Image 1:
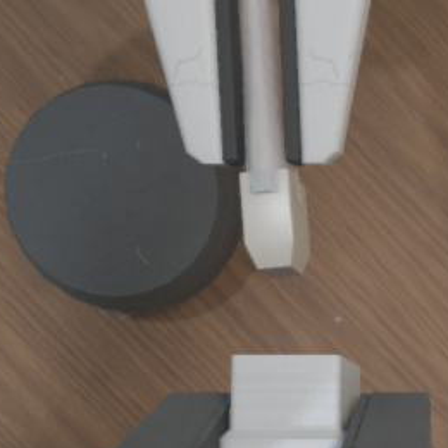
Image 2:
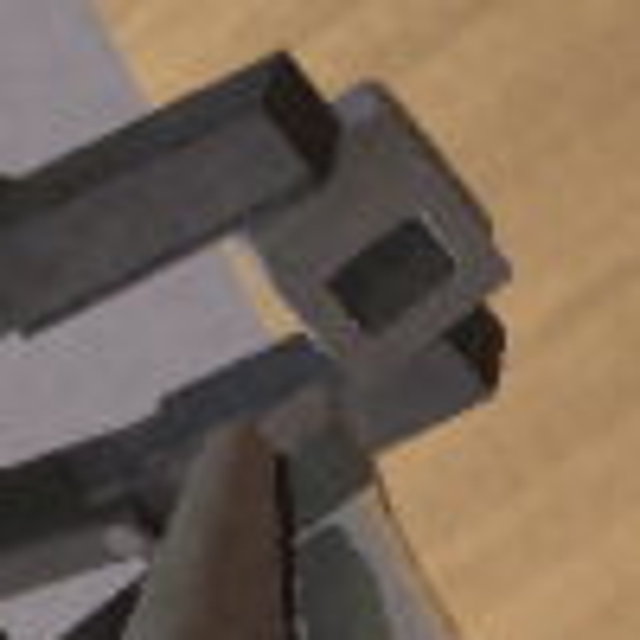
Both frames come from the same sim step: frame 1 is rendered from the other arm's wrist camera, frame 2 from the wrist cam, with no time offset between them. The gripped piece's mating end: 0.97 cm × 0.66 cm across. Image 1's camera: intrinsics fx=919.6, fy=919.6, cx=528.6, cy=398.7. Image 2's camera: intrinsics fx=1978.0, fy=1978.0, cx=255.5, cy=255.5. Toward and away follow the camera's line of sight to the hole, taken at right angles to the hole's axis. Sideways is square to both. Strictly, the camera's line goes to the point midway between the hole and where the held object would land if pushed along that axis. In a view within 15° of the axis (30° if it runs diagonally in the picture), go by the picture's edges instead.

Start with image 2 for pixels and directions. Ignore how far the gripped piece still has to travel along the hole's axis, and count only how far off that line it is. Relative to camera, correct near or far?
Near

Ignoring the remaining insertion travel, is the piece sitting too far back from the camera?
Yes.

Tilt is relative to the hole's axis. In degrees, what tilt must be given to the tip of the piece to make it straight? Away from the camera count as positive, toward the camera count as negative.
-5.0°

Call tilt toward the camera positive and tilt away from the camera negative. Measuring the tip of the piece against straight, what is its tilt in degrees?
-5.0°

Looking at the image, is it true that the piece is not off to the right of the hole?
Yes

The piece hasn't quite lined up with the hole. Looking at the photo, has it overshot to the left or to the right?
It has overshot to the left.
